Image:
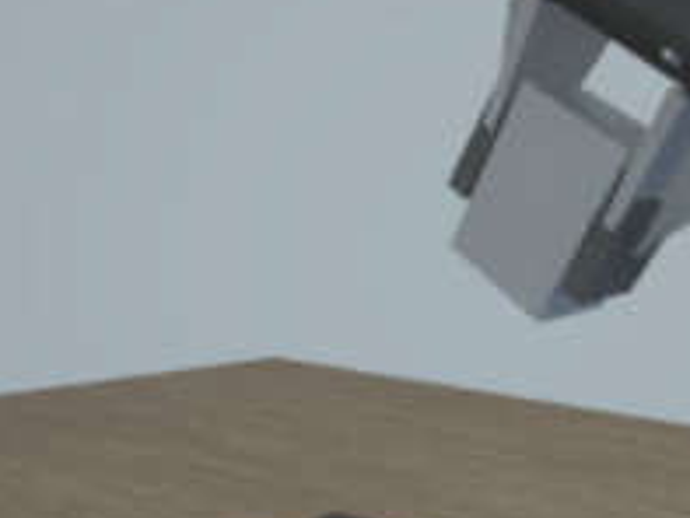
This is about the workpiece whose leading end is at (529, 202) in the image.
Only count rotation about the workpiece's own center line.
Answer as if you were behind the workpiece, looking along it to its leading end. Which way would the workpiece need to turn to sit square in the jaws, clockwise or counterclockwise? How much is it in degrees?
counterclockwise, 3 deg

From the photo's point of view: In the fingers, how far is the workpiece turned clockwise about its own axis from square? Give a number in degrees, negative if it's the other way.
-3

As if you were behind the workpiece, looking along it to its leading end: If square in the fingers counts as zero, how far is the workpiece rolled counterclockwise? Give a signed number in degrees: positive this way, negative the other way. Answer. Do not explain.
-3
